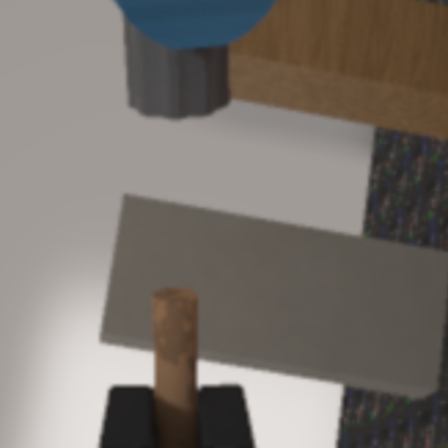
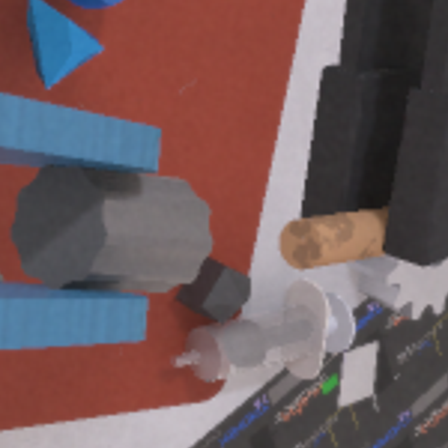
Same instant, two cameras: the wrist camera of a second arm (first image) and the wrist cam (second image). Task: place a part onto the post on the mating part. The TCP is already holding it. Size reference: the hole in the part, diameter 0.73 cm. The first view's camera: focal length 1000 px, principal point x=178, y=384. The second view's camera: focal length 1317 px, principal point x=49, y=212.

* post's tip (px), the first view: x=175, y=295
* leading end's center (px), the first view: x=179, y=103
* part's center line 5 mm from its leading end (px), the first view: x=178, y=67
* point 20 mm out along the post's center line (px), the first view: x=174, y=164
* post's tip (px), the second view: x=300, y=244
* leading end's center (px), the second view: x=166, y=234
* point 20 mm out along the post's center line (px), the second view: x=211, y=257
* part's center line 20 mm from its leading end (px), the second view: x=60, y=226
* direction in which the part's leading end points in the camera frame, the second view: [0.65, 0.06, 0.75]
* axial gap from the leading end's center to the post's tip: 29.1 mm
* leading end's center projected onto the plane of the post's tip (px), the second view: x=300, y=217
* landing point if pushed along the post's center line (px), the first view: x=180, y=303
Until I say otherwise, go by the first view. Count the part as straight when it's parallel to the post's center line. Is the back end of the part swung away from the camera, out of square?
No
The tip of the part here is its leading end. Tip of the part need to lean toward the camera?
Yes
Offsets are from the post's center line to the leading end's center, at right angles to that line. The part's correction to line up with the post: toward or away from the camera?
Away
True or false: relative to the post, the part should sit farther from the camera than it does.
True
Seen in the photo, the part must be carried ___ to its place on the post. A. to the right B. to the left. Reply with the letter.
B
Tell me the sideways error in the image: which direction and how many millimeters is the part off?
Right, 0.8 mm
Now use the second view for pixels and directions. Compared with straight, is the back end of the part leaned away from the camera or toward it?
Toward the camera
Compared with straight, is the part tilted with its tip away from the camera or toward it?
It's tilted with its tip away from the camera.
